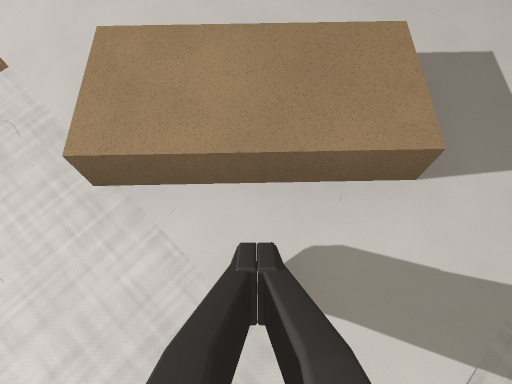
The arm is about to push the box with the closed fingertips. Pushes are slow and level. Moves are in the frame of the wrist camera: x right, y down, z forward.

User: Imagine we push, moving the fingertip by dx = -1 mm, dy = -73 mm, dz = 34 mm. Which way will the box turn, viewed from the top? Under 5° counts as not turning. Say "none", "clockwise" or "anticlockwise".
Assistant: none
